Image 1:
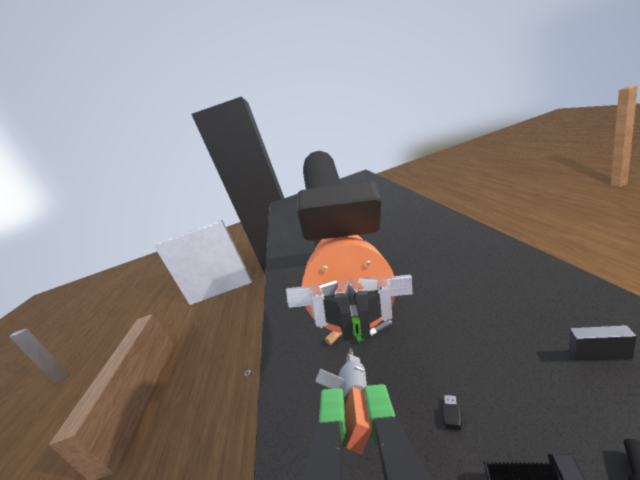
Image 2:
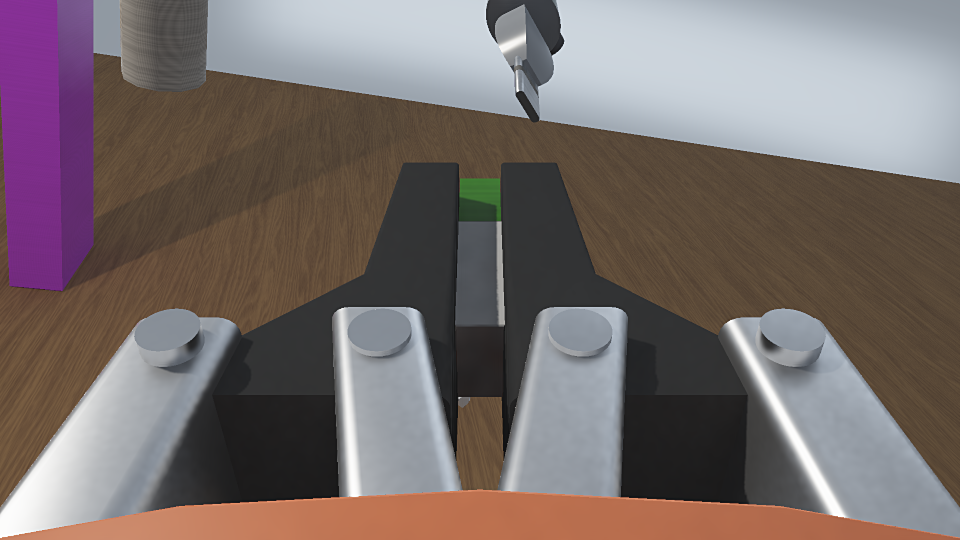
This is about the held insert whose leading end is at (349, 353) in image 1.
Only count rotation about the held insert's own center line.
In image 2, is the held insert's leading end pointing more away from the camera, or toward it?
Toward
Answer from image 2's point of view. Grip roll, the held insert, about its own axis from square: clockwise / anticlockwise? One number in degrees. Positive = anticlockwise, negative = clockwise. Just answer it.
28.9
